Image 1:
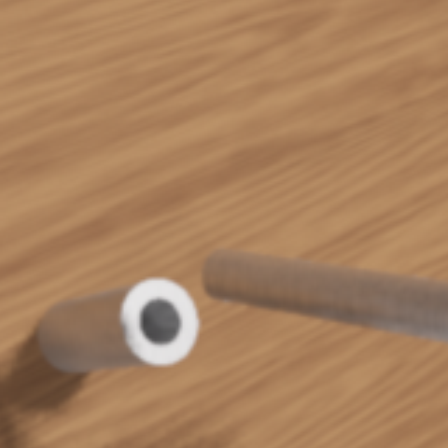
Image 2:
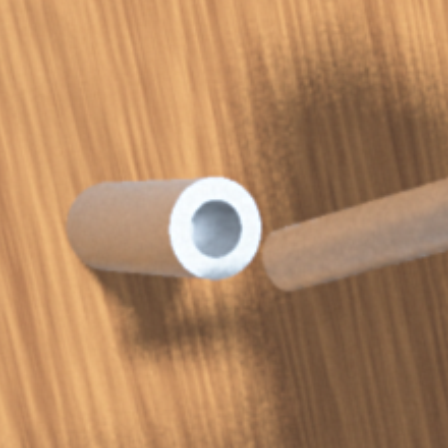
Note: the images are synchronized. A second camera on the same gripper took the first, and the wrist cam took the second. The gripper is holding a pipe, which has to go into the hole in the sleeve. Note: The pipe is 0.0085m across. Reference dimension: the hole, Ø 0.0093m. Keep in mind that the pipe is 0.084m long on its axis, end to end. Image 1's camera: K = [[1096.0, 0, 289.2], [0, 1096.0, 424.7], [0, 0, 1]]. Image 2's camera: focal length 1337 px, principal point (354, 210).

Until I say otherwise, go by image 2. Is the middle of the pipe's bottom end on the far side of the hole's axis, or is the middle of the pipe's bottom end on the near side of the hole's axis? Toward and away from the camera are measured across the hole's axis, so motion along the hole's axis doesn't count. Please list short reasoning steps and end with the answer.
Image 2: tip at (285, 260), hole at (216, 228)
Image 1: tip at (219, 274), hole at (160, 321)
Let g be the gap along the axis, d the offset away from image 2's camera, and s the offset downward in image 2
s ≈ 4.2 mm
In image 2 it looks 9.3 mm out along the axis: 0.48 g + 0.88 d - 0.02 s = 9.3
In image 1 it looks -6.0 mm across the axis (down is positive): 1.0 d - 0.02 s = -6.0
Solving: g = 30.4 mm, d = -5.9 mm
Answer: Near side
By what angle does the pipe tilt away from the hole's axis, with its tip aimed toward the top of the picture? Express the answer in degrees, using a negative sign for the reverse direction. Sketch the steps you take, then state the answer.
Tip at (285, 260)
20 mm back along its center line: (399, 228)
If it were straight, that would be at (370, 265)
The difference has a component of 38.5 px toward the top of the picture
At about 8.08 px/mm, that's 38.5 / 8.08 = 4.8 mm
Its back end leans asin(4.8 / 20) = 14° that way, so its tip points toward the bottom of the picture
Answer: -14
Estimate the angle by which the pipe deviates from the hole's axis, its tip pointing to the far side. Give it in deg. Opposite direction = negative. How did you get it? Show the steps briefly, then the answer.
If it were straight, the pipe would be seen about 32° from end-on
It's seen about 48° from end-on
Its back end leans 48 - 32 = 16° to the far side, so its tip points to the near side
Answer: -16
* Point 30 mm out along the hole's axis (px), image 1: (245, 307)
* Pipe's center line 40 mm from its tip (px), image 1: (425, 308)
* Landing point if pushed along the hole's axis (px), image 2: (181, 254)
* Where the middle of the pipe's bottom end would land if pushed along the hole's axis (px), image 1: (135, 293)
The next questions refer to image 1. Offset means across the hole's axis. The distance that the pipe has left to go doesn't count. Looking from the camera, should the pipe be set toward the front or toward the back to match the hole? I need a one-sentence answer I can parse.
It should be set toward the back.
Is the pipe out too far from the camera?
No
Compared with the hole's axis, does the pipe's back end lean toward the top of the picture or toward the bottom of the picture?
Down
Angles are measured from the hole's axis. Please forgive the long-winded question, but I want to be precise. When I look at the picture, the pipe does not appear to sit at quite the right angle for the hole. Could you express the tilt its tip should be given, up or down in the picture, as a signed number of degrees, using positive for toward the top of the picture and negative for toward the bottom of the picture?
-15°
